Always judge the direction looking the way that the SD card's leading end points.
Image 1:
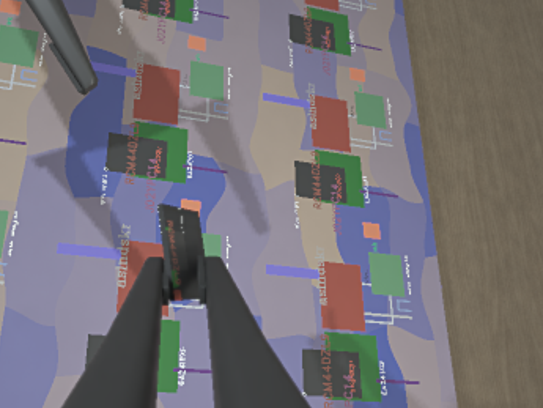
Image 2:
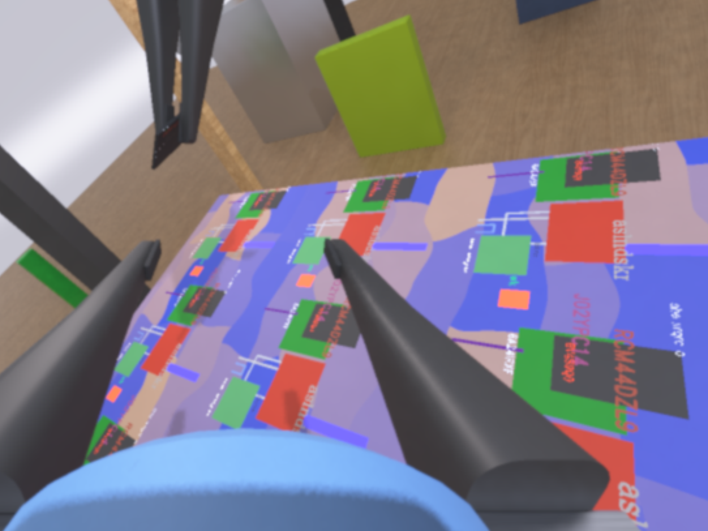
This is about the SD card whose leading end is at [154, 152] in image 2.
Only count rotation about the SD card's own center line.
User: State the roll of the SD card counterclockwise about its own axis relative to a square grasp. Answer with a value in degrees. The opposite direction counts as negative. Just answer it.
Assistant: 32
